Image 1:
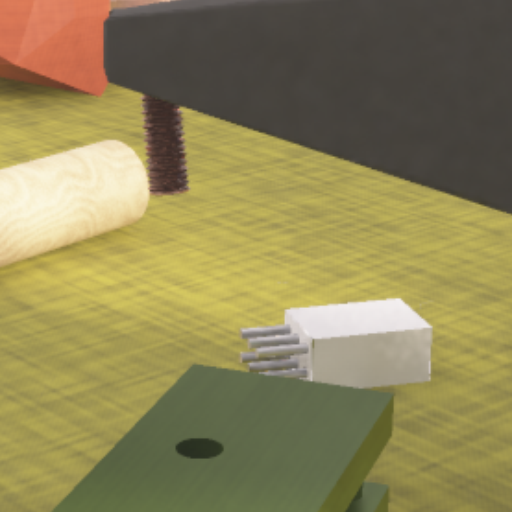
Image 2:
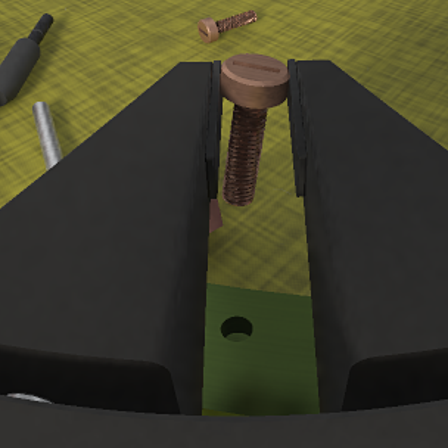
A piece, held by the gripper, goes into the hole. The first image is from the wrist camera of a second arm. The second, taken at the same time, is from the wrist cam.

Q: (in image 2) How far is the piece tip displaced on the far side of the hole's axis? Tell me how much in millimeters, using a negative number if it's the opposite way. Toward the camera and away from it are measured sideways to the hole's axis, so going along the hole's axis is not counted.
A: 4.5
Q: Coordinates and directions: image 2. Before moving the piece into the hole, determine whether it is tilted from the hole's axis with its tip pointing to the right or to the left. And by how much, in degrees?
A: 8° left
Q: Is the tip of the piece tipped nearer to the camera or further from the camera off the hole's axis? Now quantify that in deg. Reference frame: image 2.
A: 6° nearer
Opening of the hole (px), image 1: [199, 448]
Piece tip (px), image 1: [169, 192]
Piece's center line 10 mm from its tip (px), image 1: [162, 120]
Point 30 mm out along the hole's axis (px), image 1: [200, 253]
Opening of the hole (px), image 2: [236, 328]
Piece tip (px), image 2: [237, 197]
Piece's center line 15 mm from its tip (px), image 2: [247, 130]
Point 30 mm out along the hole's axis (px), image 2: [231, 244]
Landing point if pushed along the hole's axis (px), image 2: [243, 312]
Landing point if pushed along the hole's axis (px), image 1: [169, 441]
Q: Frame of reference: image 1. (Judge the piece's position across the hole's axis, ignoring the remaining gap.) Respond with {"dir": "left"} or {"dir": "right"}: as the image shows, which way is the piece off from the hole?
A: {"dir": "left"}
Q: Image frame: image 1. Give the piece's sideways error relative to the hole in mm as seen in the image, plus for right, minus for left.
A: -4.3 mm
